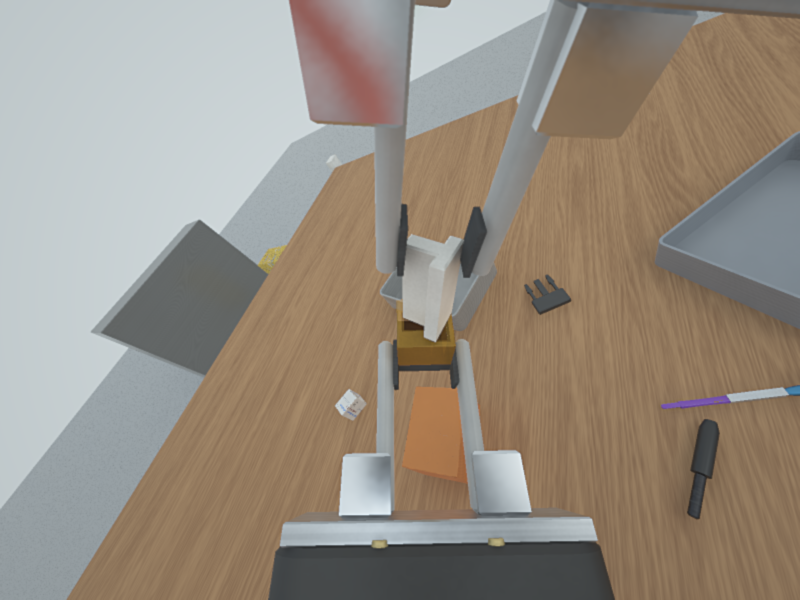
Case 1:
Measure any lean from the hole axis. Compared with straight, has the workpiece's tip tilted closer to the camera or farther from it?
Closer to the camera.

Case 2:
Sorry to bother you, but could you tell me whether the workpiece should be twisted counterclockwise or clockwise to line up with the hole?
Counterclockwise

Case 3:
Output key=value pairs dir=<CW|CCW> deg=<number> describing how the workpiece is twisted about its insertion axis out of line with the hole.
dir=CW deg=29

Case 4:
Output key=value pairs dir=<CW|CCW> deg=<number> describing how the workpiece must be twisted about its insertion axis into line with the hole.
dir=CCW deg=29
